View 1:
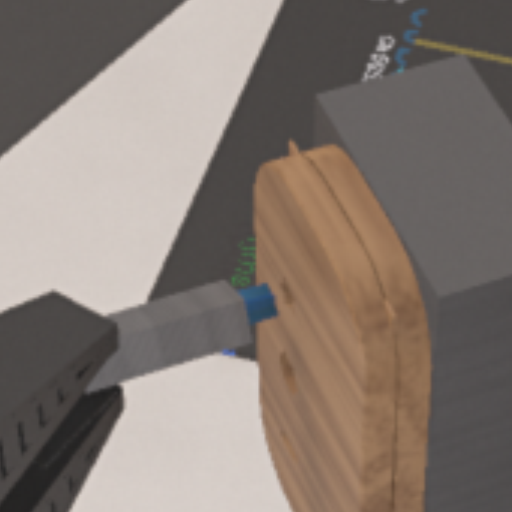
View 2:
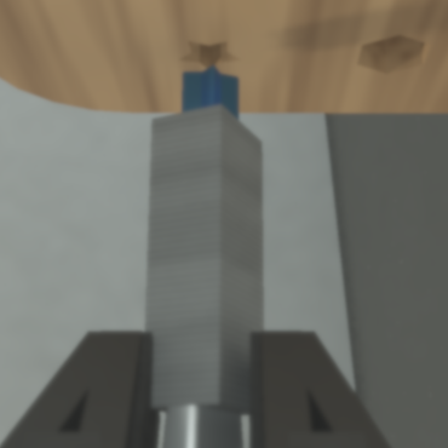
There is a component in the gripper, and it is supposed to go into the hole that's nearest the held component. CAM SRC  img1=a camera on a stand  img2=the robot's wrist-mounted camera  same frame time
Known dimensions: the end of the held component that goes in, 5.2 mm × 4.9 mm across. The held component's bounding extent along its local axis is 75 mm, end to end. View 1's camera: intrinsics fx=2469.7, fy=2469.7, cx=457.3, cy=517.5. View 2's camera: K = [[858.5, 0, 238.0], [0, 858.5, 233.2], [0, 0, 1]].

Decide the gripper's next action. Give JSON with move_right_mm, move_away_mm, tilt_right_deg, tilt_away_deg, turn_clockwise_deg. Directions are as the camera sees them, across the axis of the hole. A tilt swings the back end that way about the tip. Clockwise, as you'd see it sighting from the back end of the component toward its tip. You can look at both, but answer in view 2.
{"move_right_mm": 0.0, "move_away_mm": 0.1, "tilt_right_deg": 0, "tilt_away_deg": 0, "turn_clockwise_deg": 25}
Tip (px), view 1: (272,300)
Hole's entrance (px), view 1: (287,295)
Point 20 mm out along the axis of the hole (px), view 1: (155,335)
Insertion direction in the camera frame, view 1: [0.91, -0.30, 0.29]
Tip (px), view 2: (209,78)
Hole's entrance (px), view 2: (209,55)
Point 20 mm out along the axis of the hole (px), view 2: (207,264)
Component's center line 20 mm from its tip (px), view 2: (206,291)
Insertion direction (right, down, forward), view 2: [0.00, -0.95, 0.30]
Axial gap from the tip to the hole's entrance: 2 mm
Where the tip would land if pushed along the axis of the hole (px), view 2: (209,54)
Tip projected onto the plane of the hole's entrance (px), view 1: (288,296)
